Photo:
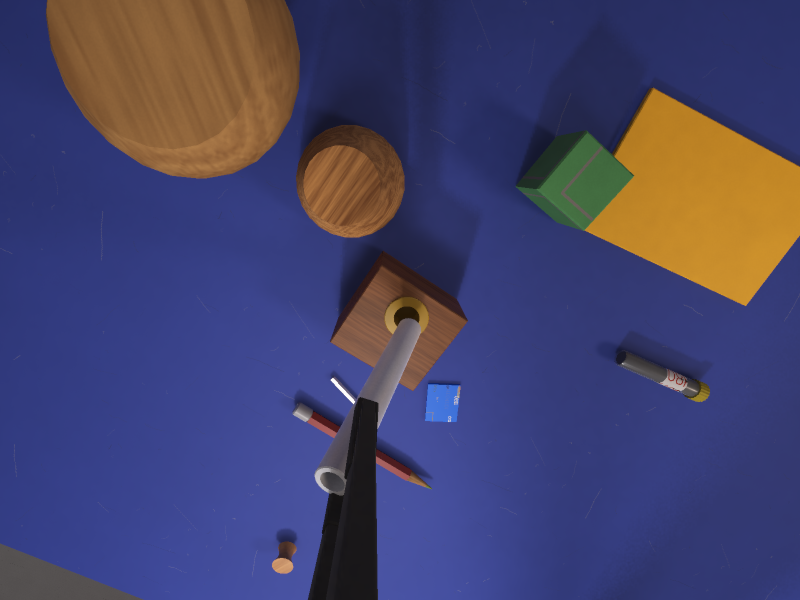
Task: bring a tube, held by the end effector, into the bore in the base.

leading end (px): (409, 328)
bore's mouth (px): (406, 318)
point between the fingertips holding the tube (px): (356, 430)
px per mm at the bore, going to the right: 1.7
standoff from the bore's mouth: 10.3 mm
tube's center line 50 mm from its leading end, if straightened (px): (414, 371)
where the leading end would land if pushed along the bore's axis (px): (408, 322)
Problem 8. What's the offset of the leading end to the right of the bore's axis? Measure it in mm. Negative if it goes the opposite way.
1.0
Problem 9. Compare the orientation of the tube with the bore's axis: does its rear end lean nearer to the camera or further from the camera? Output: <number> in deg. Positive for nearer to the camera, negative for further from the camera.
-6
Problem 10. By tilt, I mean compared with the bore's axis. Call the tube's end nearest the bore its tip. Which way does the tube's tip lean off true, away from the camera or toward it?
Toward
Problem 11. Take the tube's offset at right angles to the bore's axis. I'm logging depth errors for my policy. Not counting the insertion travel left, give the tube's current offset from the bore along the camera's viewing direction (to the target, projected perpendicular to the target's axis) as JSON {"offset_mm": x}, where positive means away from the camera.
{"offset_mm": 2.4}
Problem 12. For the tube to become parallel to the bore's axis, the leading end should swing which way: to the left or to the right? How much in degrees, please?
left, 17°
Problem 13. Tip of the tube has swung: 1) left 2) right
2
